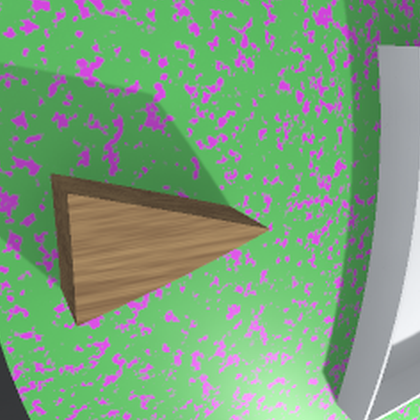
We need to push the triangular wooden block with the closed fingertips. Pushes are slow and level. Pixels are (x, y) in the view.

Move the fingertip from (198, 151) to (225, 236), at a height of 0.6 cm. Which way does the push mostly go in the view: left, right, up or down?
down

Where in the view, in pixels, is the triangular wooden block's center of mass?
(131, 236)

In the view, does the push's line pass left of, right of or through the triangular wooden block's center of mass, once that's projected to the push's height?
Right of it

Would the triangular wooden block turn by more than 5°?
Yes.
